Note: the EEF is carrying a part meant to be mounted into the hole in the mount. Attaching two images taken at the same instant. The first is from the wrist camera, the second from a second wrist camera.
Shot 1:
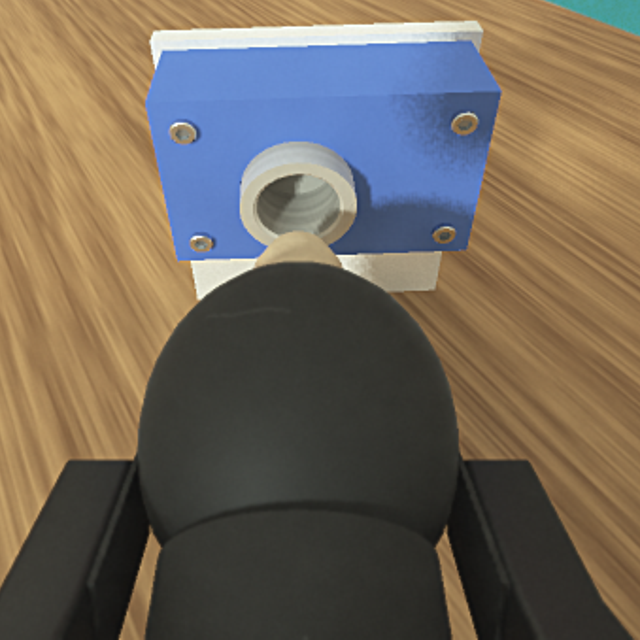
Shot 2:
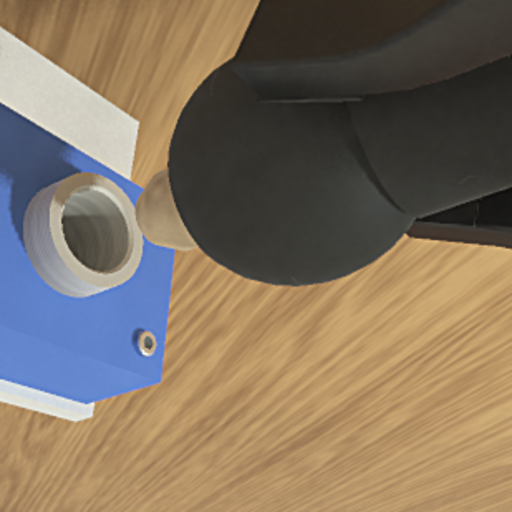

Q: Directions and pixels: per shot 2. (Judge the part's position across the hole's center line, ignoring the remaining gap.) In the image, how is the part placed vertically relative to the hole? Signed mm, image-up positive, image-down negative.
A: -2.0 mm
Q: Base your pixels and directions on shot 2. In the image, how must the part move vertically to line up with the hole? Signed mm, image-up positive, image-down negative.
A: +2.0 mm
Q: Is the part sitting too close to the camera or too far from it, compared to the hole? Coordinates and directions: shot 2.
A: Too close
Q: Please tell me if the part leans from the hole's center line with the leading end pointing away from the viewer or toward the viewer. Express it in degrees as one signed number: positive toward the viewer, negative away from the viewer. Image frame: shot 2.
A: 2
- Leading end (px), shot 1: (298, 252)
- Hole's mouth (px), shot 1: (298, 210)
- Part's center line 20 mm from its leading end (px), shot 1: (298, 364)
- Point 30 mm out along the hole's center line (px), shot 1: (306, 355)
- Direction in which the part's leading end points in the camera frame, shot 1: [0.00, -0.64, 0.77]
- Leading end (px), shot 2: (155, 218)
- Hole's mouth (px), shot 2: (99, 228)
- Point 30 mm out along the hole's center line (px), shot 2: (237, 170)
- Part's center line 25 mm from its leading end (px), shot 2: (282, 167)
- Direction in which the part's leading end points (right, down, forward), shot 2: [-0.87, 0.35, 0.34]
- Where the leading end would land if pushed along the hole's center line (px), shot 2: (99, 241)
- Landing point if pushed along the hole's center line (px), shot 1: (295, 200)
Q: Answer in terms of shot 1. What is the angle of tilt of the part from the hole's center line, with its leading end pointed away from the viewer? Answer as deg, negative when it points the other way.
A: -1
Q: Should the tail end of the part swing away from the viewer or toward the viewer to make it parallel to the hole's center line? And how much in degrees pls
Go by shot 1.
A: Toward, 1 deg
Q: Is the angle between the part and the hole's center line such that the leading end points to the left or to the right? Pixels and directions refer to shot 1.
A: Right
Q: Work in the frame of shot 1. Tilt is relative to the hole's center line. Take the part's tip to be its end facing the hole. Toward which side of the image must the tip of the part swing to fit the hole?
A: Left
